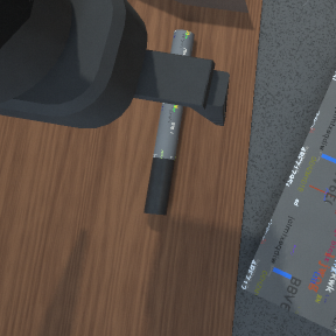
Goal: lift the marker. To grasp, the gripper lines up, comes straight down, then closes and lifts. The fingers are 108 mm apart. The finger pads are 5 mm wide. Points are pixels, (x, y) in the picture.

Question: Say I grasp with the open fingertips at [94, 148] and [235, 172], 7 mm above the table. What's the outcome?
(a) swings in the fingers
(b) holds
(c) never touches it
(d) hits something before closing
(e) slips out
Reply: b
